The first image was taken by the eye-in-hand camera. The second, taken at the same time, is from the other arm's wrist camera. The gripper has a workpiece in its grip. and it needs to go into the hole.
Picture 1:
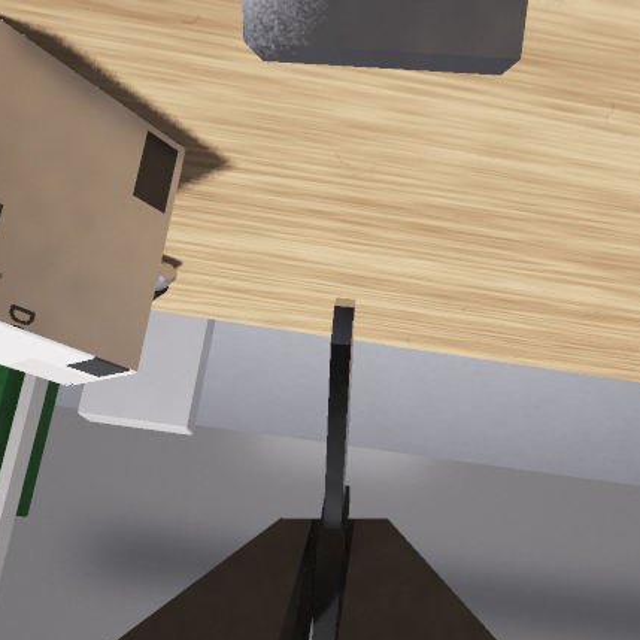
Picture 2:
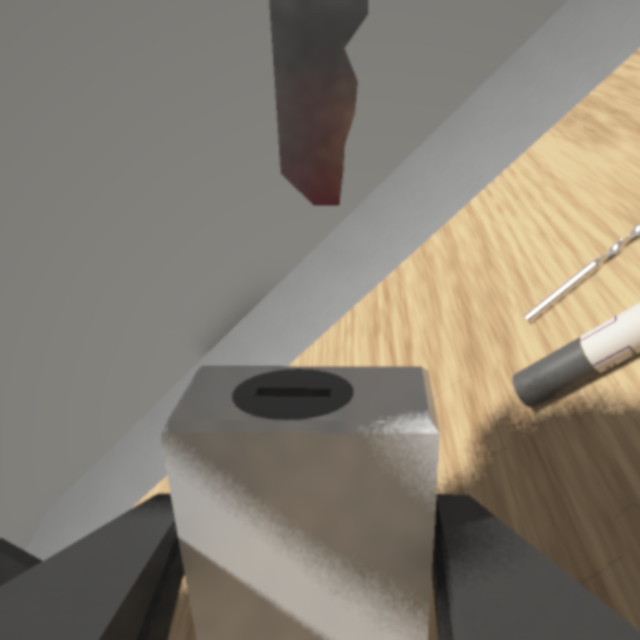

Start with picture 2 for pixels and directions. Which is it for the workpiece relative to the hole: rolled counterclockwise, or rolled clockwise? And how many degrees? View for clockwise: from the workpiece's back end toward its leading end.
counterclockwise, 1°

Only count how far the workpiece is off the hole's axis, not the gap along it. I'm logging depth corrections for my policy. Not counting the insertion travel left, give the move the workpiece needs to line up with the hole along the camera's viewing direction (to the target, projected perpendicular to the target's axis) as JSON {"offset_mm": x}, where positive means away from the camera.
{"offset_mm": 3.1}

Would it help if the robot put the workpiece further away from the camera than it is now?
Yes

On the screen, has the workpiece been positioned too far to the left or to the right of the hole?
It has been positioned too far to the right.

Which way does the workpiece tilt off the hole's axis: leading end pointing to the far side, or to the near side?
far side
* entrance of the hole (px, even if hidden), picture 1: [376, 63]
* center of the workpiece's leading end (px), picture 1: [345, 302]
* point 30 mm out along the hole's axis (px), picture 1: [366, 387]
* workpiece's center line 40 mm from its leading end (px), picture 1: [331, 581]
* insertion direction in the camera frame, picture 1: [0.05, -0.86, -0.52]
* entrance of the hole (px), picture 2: [293, 392]
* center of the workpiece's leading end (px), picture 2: [326, 203]
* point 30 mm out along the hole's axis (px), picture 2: [276, 118]
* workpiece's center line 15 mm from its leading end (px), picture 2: [321, 29]
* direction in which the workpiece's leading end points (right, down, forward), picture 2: [-0.01, 0.85, 0.52]
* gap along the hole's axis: 22.4 mm
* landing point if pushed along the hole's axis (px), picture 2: [332, 402]
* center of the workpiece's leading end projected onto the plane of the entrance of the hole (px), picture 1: [347, 60]

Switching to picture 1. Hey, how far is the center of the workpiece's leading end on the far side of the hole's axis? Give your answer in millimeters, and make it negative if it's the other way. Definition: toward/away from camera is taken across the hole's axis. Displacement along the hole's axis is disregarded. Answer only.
5.0

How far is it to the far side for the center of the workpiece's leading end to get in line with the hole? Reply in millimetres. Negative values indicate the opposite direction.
-5.0
